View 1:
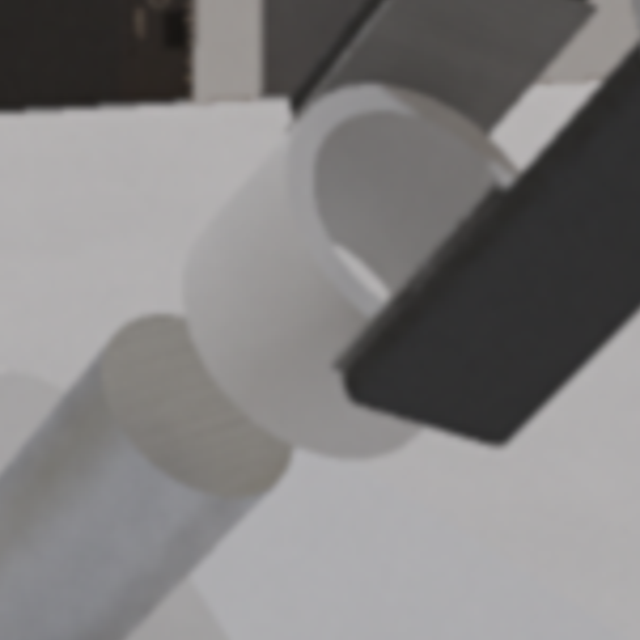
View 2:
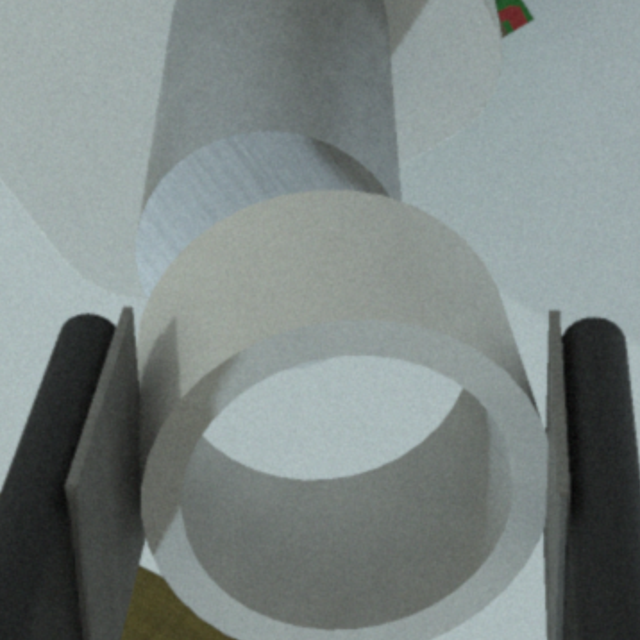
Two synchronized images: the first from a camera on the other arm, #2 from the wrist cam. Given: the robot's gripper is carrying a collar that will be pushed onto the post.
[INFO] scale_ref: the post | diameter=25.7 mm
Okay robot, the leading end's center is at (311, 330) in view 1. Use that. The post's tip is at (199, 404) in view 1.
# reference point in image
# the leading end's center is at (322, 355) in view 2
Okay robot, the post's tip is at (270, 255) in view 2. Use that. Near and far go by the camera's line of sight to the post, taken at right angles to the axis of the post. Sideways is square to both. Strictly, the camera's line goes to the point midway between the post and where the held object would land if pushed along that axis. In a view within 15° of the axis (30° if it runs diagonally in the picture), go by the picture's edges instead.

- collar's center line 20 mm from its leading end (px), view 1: (414, 226)
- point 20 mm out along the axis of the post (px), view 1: (292, 299)
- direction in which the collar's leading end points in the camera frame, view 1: [-0.38, 0.38, 0.85]
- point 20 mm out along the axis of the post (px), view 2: (265, 360)
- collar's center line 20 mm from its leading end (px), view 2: (346, 486)
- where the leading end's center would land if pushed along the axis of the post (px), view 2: (321, 243)
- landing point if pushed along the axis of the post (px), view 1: (210, 440)

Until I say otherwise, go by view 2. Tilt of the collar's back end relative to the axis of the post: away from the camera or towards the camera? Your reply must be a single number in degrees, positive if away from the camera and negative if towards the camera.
1

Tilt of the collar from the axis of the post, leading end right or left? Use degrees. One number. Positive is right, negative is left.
-5

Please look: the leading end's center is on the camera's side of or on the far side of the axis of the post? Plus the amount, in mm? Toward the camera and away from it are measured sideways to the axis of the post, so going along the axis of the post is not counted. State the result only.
camera's side, 1.3 mm

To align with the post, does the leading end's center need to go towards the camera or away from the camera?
away

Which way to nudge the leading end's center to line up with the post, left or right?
left

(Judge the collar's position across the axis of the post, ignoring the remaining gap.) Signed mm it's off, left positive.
-4.9 mm
